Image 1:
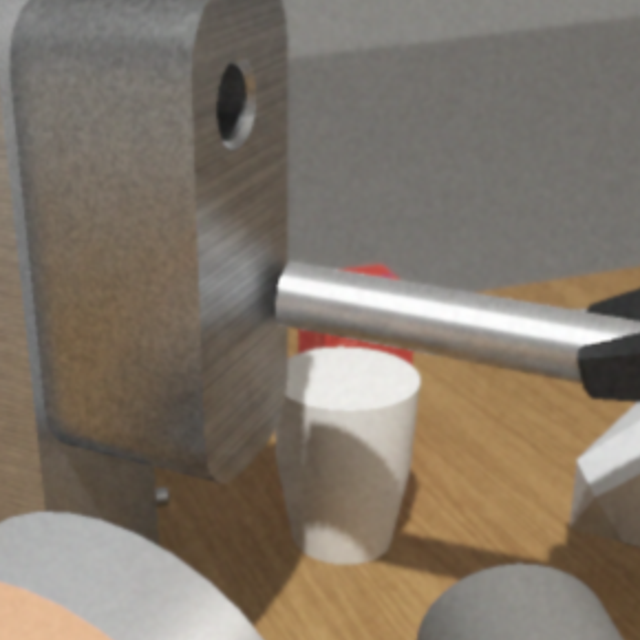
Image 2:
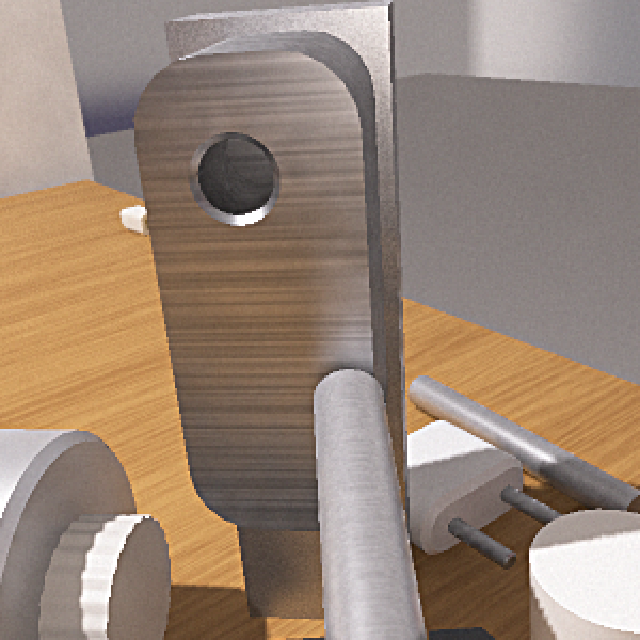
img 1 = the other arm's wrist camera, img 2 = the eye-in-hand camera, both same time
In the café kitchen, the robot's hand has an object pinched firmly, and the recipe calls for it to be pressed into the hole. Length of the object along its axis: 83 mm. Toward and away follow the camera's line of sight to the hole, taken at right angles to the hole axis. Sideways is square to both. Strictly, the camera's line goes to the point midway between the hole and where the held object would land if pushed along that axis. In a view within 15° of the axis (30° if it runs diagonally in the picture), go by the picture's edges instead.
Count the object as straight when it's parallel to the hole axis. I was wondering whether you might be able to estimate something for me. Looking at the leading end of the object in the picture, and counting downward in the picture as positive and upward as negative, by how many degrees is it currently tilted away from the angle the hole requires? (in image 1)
-3°
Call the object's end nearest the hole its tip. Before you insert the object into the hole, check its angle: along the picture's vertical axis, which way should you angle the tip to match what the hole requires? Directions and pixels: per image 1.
Down
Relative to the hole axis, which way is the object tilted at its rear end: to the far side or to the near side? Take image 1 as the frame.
Far side
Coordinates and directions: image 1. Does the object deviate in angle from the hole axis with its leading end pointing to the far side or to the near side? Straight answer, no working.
Near side
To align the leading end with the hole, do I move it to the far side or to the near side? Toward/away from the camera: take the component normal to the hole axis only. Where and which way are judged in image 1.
Near side
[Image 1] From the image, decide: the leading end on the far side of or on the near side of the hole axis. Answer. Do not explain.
Far side
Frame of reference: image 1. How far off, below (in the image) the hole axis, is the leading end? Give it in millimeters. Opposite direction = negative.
27.9
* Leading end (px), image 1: (284, 293)
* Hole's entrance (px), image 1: (237, 103)
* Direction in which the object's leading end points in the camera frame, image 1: [-0.90, -0.20, 0.38]
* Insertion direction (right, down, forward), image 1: [-0.83, -0.16, 0.54]
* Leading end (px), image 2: (348, 398)
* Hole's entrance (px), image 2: (234, 179)
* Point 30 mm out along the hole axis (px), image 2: (172, 252)
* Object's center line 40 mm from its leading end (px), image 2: (372, 612)
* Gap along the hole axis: 1.1 mm
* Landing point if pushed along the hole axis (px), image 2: (348, 394)
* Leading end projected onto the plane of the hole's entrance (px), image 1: (278, 292)
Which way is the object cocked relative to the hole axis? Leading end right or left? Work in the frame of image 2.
Left
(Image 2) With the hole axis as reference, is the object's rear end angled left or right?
Right
